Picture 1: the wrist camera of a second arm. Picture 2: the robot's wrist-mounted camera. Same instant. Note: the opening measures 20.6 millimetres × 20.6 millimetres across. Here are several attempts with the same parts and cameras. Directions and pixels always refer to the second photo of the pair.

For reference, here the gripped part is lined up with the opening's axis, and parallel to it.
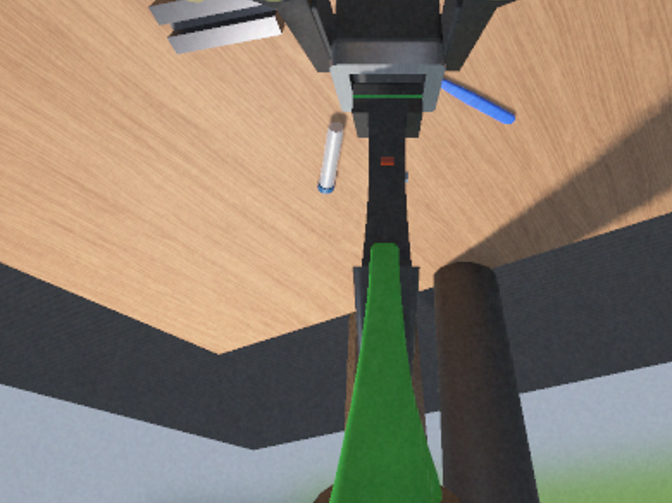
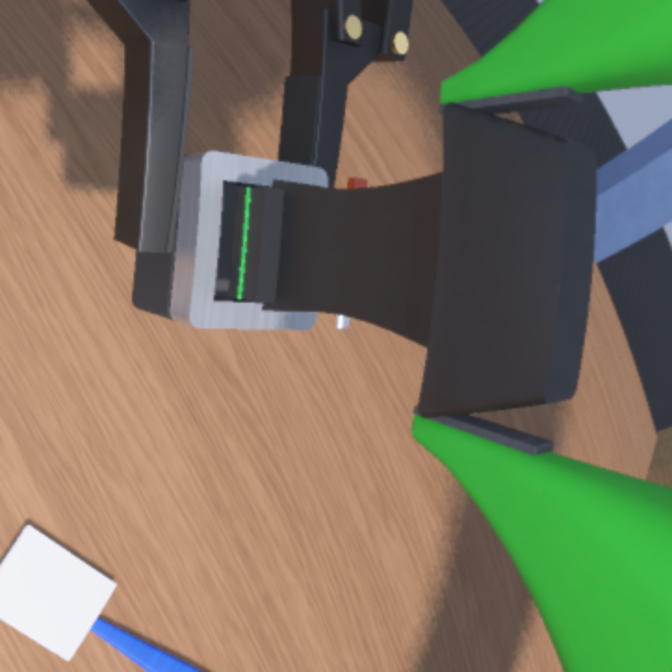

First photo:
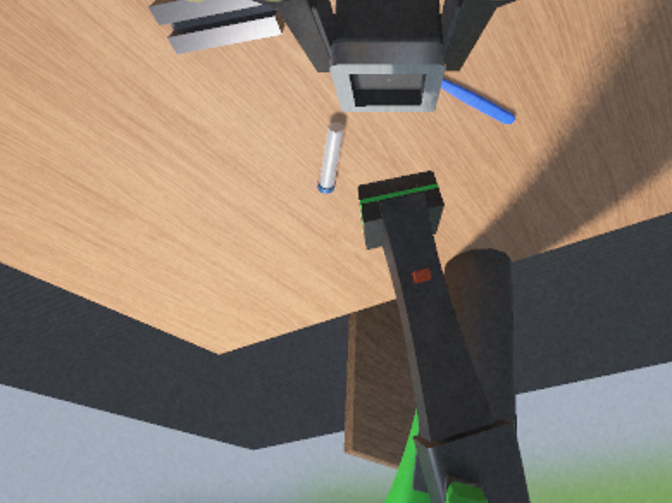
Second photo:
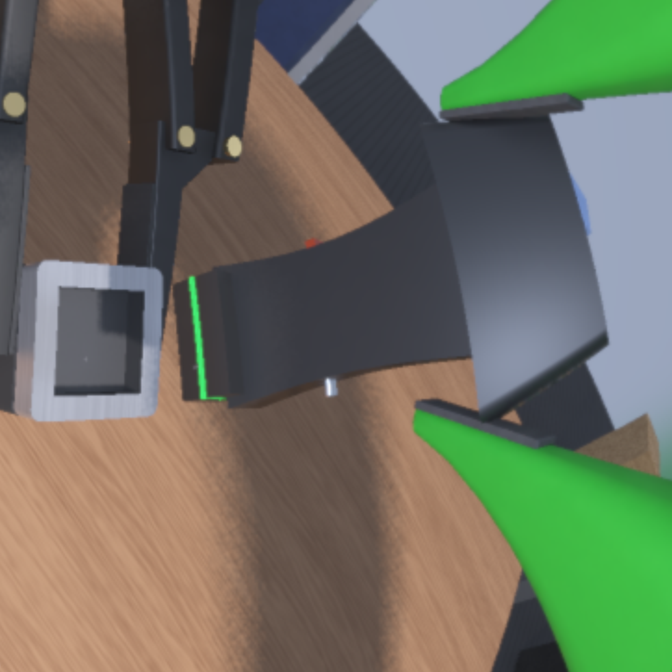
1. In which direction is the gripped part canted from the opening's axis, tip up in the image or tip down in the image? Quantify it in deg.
Down, 12.8°
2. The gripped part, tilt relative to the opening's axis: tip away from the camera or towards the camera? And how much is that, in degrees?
Towards, 13.1°
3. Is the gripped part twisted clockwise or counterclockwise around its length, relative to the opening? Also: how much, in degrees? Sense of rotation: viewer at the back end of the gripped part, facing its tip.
Clockwise, 2.6°
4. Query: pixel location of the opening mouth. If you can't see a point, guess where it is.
(101, 342)
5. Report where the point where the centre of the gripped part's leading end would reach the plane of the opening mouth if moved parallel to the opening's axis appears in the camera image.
(108, 342)
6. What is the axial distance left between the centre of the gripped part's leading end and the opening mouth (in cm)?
2.9 cm

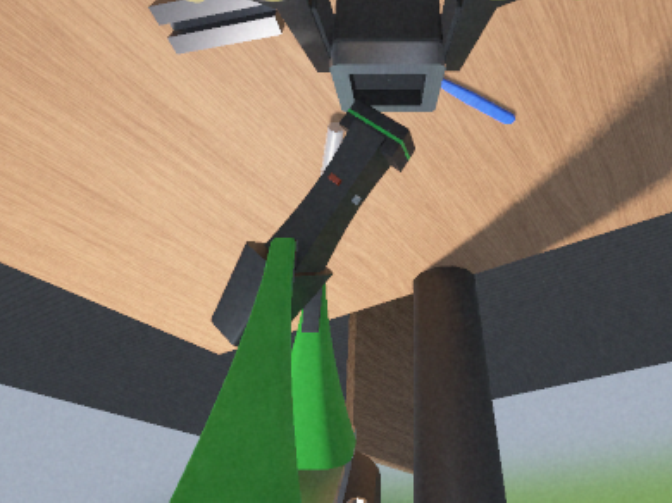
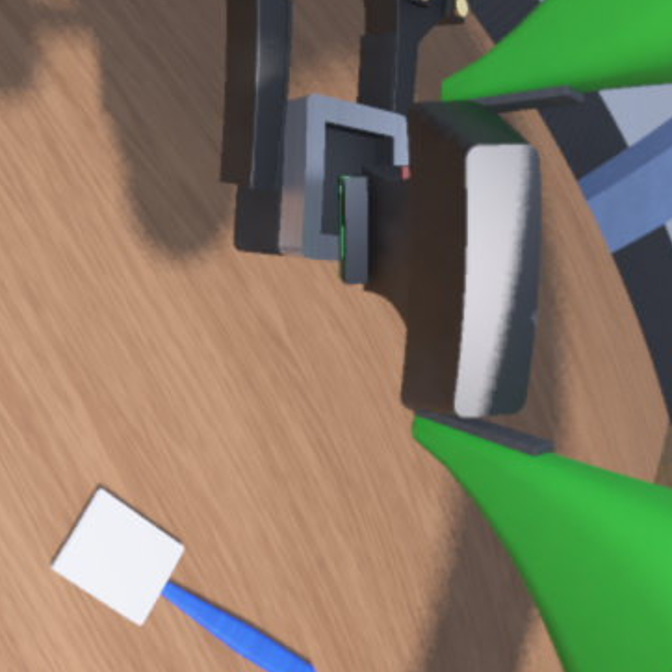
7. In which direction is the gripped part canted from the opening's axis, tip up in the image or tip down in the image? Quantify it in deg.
Up, 3.8°
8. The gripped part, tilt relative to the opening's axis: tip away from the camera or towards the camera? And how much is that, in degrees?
Away, 34.3°
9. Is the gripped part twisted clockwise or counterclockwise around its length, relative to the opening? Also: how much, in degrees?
Counterclockwise, 8.1°
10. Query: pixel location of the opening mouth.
(360, 183)
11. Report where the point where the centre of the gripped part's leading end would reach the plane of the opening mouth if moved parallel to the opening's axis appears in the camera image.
(358, 224)
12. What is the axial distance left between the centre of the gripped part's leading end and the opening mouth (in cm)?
0.7 cm

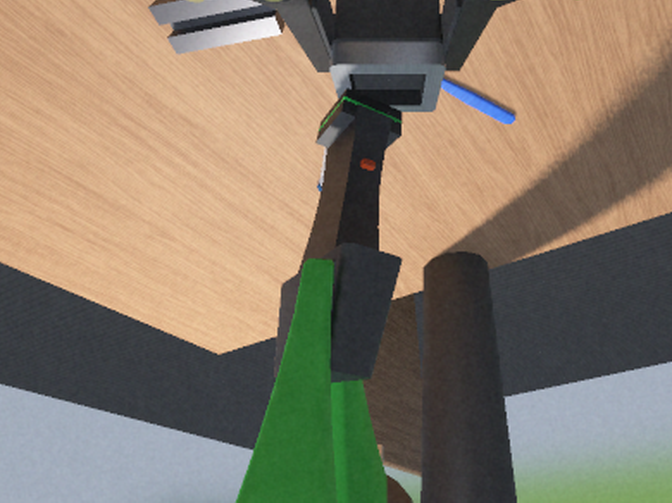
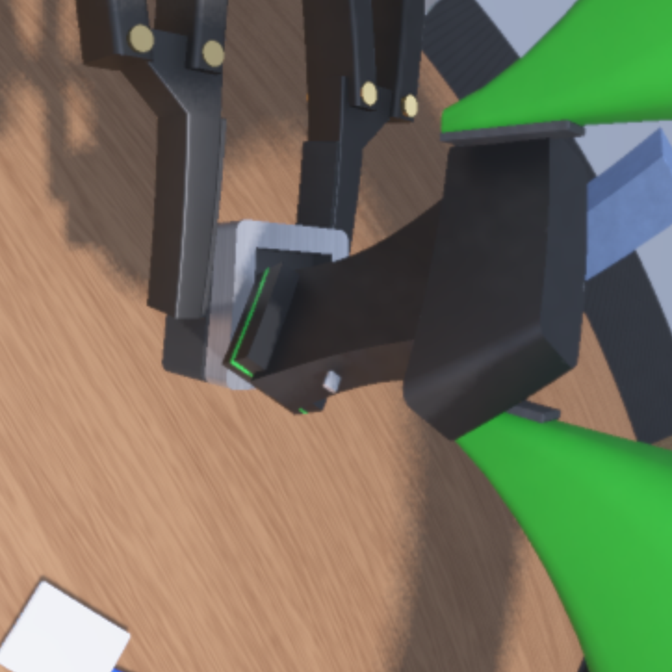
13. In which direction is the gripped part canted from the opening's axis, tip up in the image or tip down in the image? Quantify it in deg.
Down, 14.8°
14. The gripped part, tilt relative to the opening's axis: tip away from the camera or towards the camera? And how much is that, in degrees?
Away, 5.5°
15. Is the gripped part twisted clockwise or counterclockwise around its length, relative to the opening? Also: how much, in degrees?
Clockwise, 30.2°
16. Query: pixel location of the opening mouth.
(293, 306)
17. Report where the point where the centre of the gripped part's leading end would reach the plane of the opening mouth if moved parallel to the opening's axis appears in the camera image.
(258, 343)
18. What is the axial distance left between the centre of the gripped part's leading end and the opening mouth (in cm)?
0.4 cm
